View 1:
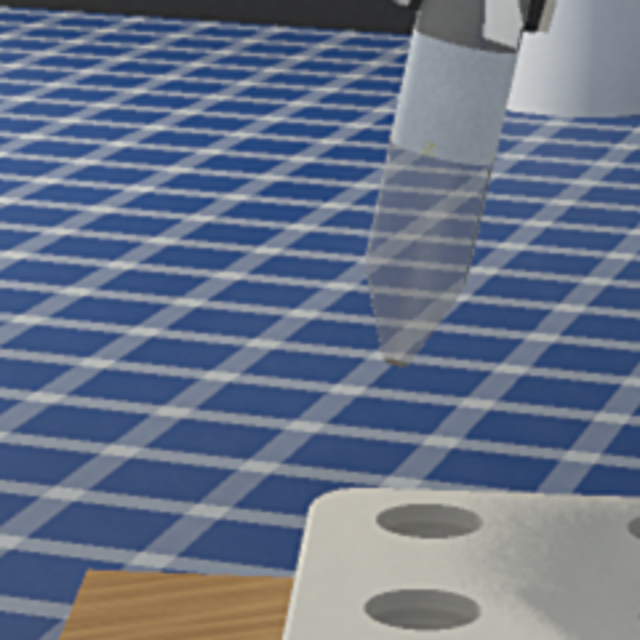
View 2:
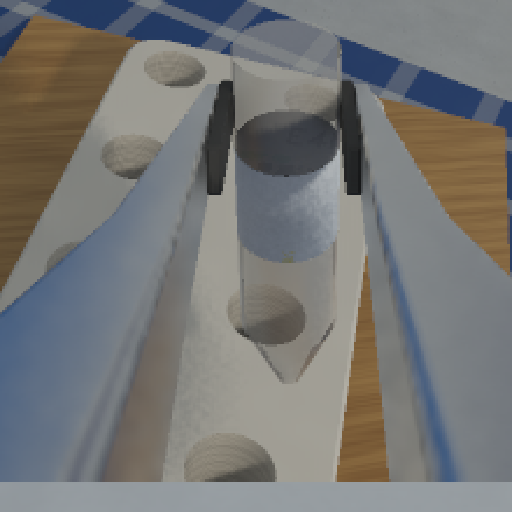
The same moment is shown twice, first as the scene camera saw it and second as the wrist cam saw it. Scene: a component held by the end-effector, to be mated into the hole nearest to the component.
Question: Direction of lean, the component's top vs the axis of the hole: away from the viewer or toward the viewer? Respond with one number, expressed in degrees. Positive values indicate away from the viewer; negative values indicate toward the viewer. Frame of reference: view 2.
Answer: -2

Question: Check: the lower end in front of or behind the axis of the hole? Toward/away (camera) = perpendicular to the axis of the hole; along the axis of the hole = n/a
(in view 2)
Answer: Behind

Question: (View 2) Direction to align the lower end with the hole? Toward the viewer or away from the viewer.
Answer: Toward

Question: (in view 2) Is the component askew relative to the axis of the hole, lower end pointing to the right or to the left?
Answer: Right

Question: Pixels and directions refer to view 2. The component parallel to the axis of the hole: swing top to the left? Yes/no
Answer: No

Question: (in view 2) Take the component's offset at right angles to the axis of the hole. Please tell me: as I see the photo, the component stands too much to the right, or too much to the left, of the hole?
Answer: Too much to the right

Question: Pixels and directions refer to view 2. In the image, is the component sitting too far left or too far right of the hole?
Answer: Right
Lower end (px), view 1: (395, 362)
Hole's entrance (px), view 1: (429, 520)
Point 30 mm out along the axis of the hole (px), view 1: (434, 350)
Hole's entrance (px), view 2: (230, 472)
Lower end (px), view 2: (288, 375)
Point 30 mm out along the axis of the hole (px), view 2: (255, 366)
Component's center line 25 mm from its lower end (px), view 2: (288, 275)
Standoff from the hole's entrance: 28.2 mm
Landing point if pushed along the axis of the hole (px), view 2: (263, 473)
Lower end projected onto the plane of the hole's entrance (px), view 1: (391, 522)

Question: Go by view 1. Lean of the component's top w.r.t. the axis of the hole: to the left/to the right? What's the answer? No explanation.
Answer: Right
